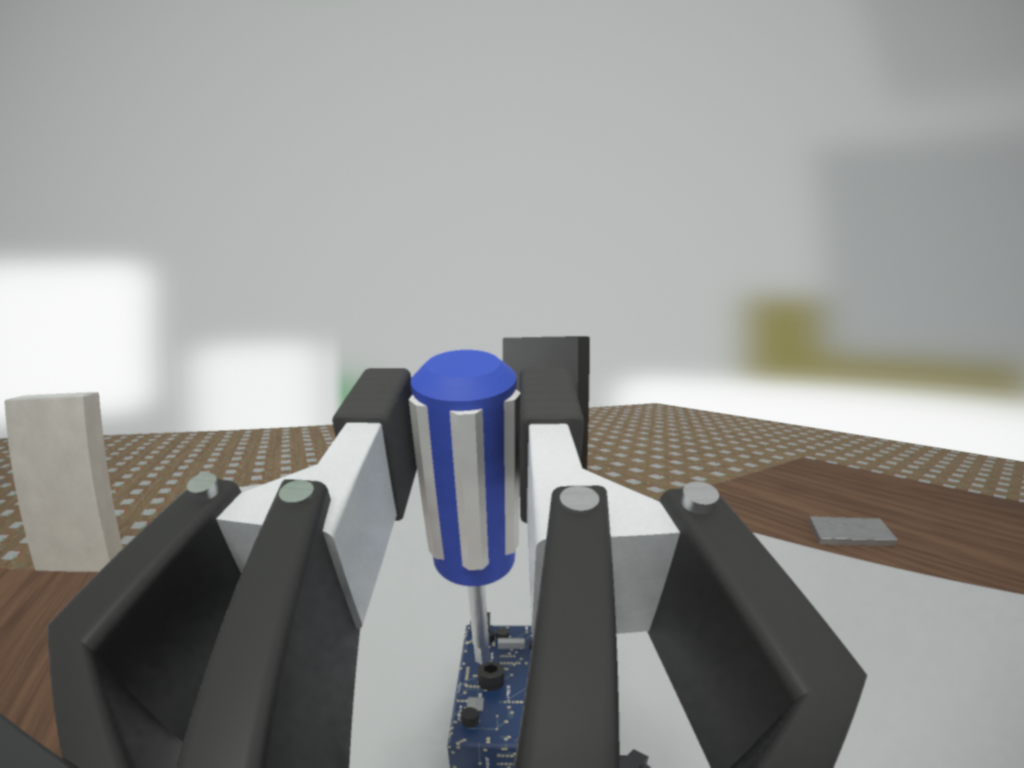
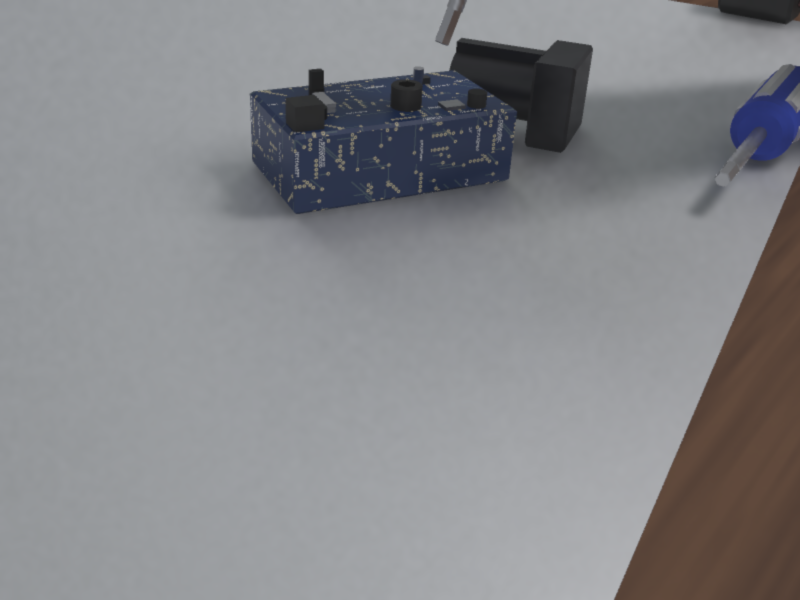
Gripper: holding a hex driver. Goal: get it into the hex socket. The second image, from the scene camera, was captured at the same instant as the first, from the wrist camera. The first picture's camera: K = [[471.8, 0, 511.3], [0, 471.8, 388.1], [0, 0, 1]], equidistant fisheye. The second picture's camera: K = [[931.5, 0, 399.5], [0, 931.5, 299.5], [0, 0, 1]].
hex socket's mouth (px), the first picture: (490, 668)
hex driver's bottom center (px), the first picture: (482, 658)
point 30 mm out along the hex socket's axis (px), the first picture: (489, 597)
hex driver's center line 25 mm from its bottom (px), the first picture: (478, 613)
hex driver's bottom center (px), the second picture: (441, 43)
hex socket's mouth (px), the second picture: (407, 84)
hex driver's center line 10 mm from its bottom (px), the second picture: (454, 9)
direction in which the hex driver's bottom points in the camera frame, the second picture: [-0.36, 0.86, 0.36]
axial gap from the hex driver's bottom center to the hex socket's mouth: 11.8 mm
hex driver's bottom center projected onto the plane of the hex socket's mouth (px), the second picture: (438, 83)
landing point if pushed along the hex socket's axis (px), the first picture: (483, 685)
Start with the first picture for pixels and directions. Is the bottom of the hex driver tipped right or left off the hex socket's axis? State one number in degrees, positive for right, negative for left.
1
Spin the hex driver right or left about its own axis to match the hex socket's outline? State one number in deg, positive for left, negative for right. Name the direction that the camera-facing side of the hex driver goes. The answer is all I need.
0
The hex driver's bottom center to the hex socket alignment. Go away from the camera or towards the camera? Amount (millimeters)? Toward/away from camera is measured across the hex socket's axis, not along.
away, 9.1 mm
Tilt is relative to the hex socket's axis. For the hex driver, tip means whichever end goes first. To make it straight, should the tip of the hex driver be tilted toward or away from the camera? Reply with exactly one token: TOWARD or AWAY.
TOWARD
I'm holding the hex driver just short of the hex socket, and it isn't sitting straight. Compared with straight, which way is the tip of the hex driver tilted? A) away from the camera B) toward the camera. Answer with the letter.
A
